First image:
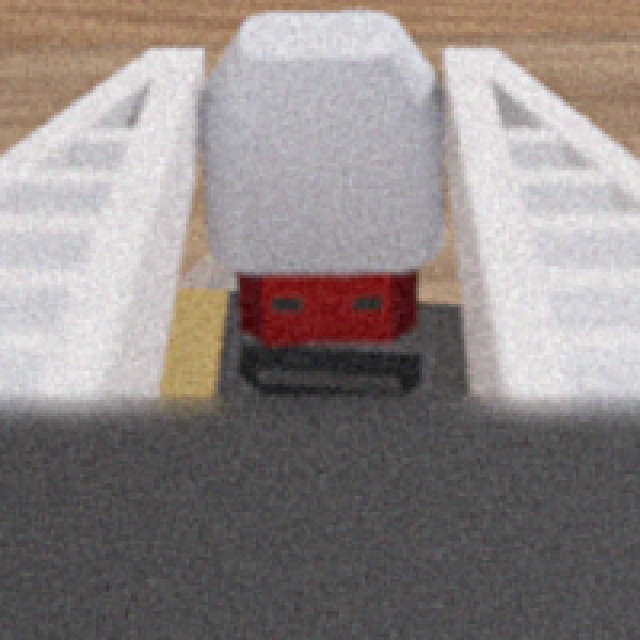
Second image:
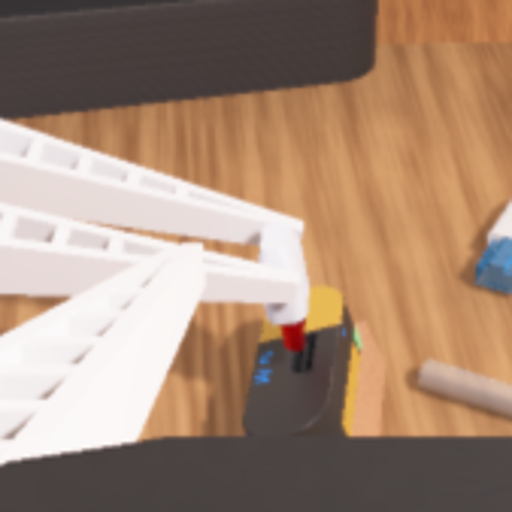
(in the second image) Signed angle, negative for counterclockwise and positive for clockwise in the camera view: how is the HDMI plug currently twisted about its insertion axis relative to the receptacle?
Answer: -4°
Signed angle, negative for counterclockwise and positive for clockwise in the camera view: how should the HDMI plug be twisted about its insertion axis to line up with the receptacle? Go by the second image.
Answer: 4°
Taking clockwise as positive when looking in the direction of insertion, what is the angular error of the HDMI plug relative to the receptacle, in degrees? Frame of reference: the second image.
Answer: -4°
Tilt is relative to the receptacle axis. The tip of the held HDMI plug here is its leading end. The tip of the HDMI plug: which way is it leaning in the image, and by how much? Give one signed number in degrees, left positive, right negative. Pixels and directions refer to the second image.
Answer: 10°
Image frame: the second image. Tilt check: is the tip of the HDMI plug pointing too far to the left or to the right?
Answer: left
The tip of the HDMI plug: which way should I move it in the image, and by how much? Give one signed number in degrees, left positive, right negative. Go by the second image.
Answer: -10°
